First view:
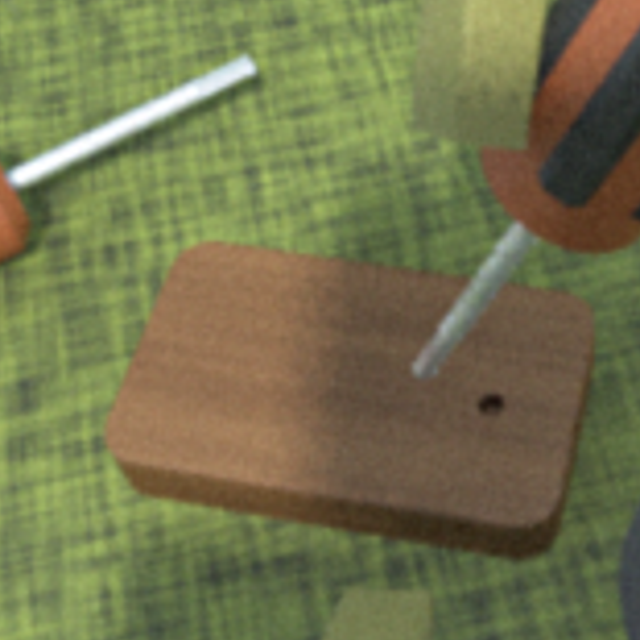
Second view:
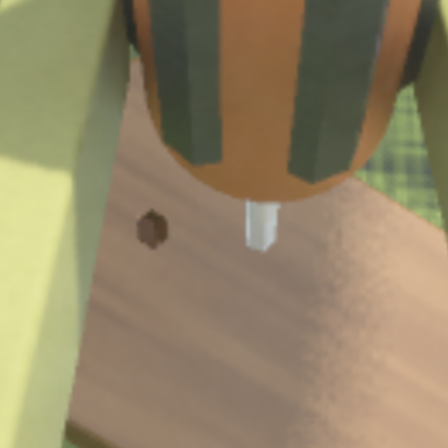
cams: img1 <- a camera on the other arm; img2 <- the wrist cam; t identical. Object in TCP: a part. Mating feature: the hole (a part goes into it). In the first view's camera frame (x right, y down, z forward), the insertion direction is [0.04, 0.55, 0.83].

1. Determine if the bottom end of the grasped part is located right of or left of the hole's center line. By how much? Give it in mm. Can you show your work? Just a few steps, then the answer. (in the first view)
Leading end at (423, 370), hole at (491, 404)
Gap along the axis ≈ 9.7 mm
Pushed straight in, it lands at (430, 409)
Its miss has a component of 61.6 px left
Scale that way ≈ 7.46 px/mm
Offset = 61.6 / 7.46 = 8.3 mm
Answer: left, 8.3 mm

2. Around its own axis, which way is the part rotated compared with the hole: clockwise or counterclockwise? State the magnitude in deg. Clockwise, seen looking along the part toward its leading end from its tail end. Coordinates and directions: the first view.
Unclear from this view: probably between 10° clockwise and 19° counterclockwise. I'd look again from closer, or from another side.

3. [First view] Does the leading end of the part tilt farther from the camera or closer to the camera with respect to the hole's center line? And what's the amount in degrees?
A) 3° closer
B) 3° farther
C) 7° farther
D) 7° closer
C

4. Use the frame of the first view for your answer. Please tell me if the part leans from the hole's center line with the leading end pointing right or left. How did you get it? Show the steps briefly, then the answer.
Leading end at (423, 370)
50 mm back along its center line: (591, 142)
If it were straight, that would be at (376, 95)
The difference has a component of 207.4 px right
At about 10.08 px/mm, that's 207.4 / 10.08 = 20.6 mm
Its tail end leans asin(20.6 / 50) = 24° that way, so its leading end points left
Answer: left
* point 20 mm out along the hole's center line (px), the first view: (483, 319)
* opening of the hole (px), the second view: (152, 229)
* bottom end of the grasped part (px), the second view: (260, 236)
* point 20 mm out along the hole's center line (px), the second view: (228, 204)
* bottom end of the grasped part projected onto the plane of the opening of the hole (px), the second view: (222, 246)

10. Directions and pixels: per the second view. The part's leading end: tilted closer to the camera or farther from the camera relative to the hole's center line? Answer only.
farther

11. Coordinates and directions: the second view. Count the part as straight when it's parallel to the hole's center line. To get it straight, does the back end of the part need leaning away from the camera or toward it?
Away from the camera

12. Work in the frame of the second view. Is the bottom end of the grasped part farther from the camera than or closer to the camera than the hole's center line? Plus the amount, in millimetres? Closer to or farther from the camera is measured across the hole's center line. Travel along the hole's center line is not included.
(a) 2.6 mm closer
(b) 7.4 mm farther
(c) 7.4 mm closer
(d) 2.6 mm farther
b

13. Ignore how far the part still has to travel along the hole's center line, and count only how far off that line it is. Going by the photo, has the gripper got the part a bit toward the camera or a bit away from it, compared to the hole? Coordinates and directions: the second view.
A bit away from the camera, 7.4 mm.
